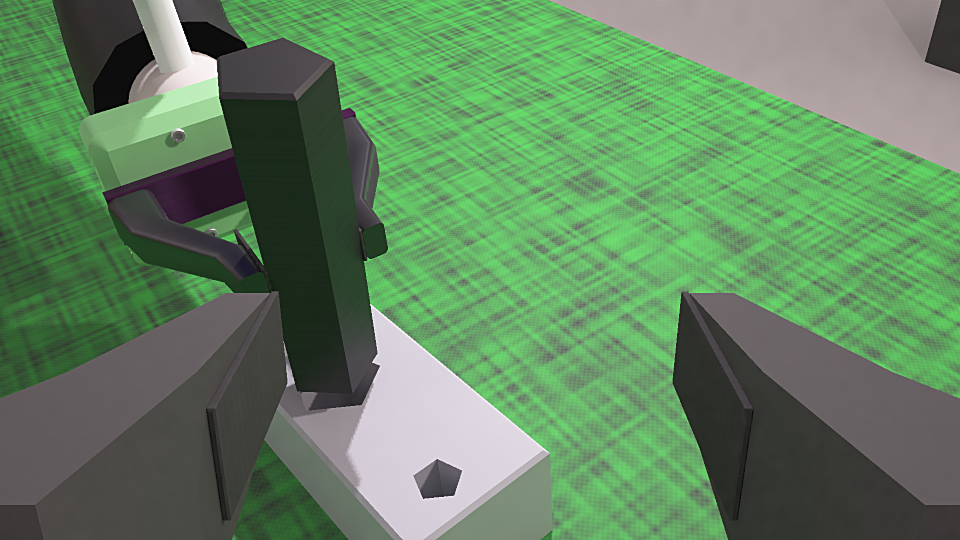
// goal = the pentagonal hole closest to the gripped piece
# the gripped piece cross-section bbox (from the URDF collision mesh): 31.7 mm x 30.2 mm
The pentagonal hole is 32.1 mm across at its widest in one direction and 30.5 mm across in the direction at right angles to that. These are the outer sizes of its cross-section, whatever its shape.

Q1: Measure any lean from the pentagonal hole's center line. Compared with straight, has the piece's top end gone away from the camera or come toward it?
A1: Toward

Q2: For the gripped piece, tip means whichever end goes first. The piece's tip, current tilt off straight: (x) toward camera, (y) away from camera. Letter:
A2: y

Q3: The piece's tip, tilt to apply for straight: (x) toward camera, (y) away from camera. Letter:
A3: x

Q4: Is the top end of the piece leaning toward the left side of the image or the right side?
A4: Right side

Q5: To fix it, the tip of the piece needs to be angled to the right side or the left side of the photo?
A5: It needs to be angled to the right side.

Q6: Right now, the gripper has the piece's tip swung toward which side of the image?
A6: Left

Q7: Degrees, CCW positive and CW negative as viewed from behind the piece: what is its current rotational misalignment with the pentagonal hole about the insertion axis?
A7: -8°

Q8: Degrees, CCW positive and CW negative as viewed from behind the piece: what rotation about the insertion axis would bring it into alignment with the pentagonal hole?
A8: 8°
